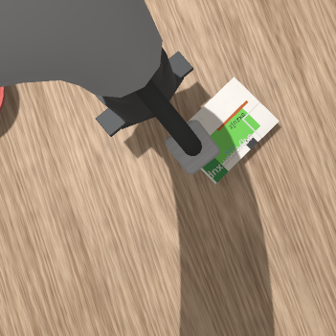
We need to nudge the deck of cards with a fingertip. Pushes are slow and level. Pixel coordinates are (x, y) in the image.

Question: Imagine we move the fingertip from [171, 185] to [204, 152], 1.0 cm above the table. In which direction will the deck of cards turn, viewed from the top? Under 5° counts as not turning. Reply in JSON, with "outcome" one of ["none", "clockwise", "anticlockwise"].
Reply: {"outcome": "none"}
